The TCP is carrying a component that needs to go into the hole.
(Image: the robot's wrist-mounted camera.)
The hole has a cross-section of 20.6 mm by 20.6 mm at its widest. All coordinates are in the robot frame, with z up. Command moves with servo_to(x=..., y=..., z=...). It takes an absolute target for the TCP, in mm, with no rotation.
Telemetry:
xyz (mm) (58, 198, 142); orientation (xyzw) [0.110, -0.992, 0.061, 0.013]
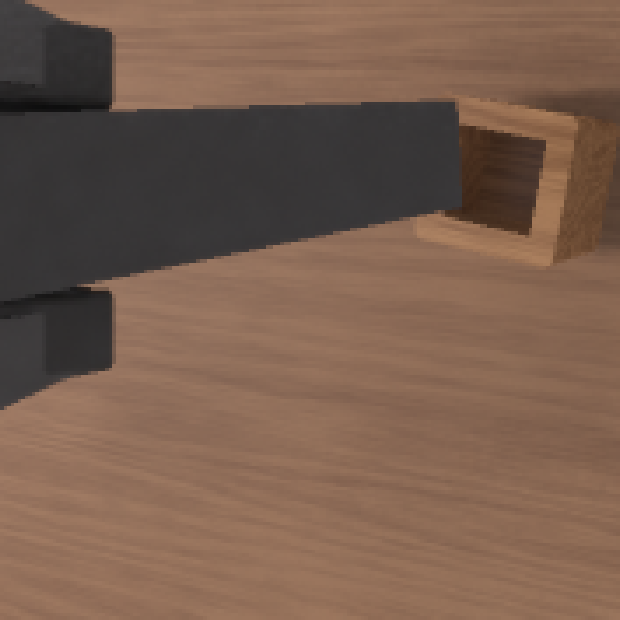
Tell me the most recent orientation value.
[0.110, -0.992, 0.061, 0.013]
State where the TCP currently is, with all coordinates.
(58, 198, 142)
